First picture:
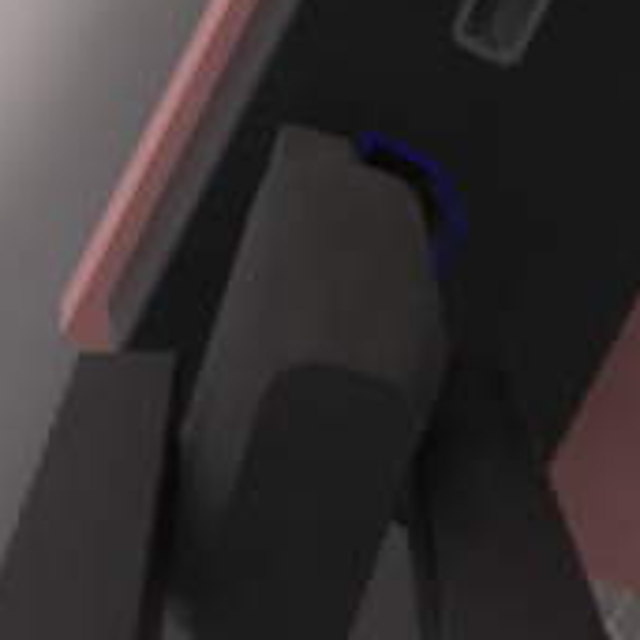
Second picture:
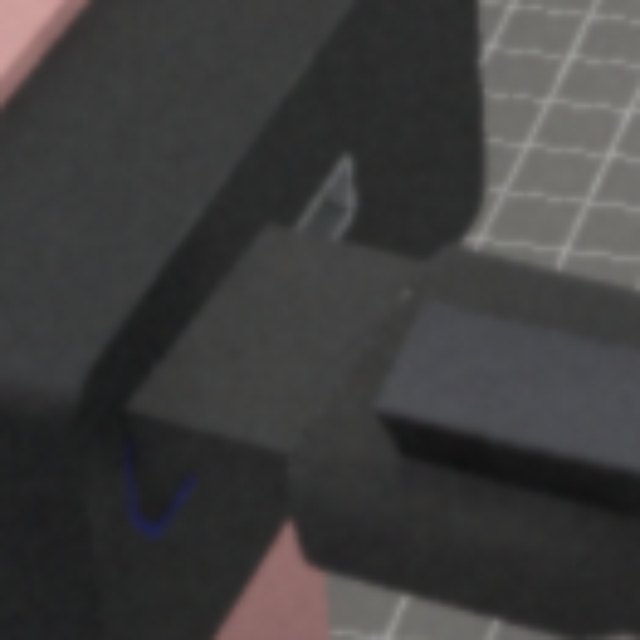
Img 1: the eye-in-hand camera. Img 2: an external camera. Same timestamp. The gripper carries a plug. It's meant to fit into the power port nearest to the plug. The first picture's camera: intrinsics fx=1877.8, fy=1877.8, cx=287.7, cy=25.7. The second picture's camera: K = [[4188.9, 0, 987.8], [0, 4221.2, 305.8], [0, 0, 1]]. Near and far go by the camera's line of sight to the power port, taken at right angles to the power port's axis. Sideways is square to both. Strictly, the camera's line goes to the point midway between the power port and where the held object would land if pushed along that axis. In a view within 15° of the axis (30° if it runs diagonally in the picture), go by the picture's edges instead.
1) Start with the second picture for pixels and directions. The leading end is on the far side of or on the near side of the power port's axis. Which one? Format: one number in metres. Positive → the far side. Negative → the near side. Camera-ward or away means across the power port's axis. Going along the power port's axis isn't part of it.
-0.0044
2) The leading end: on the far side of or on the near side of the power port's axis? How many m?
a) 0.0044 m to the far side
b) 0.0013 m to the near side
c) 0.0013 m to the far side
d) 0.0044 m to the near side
d
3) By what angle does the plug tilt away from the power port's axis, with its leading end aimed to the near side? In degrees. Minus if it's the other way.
-9
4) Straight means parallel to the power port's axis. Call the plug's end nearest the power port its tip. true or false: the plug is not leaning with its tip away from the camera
false
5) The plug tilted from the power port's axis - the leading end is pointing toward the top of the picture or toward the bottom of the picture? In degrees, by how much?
4° up
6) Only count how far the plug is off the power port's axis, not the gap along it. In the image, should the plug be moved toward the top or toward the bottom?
Bottom
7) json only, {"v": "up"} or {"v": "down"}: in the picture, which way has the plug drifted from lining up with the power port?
{"v": "up"}
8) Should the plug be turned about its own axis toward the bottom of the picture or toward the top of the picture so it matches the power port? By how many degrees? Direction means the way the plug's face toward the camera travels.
10° up
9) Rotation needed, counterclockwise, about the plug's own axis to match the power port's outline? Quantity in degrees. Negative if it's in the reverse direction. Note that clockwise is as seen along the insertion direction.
-10
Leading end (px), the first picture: (299, 252)
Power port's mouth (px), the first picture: (365, 277)
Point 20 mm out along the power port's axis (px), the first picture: (404, 342)
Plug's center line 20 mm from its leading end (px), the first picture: (301, 349)
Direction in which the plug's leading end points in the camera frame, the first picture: [0.00, -0.26, 0.97]
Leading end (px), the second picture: (207, 357)
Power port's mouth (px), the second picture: (189, 421)
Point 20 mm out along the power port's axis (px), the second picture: (422, 462)
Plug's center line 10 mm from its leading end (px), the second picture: (314, 385)
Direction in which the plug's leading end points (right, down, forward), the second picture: [-0.92, -0.22, 0.34]
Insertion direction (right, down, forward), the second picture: [-0.97, -0.16, 0.18]
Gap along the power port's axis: 0.0022 m
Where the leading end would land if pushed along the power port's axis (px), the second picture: (182, 352)
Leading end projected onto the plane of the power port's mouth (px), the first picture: (296, 246)
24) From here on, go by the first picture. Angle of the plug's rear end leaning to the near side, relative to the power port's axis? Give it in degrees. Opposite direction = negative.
-4
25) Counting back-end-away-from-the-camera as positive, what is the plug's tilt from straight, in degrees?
4 degrees
